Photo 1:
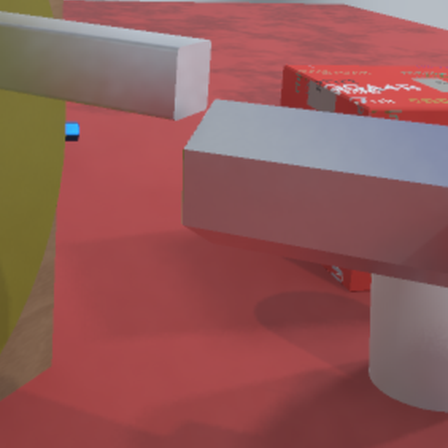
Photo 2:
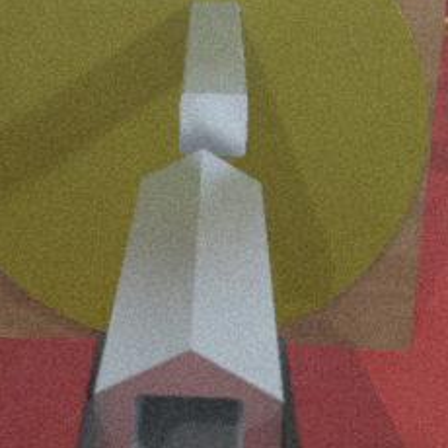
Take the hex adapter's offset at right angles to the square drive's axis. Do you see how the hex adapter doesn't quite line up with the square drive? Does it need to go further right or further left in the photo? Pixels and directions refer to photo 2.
It needs to go further right.

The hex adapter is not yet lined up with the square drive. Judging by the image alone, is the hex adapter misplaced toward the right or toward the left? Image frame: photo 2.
Toward the left

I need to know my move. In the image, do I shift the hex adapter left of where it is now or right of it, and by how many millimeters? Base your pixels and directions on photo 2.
Right of it, 1.5 mm

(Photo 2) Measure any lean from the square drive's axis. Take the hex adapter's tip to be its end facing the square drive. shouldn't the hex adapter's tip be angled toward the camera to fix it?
yes

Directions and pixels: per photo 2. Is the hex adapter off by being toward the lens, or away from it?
Away from the lens, 11.4 mm.
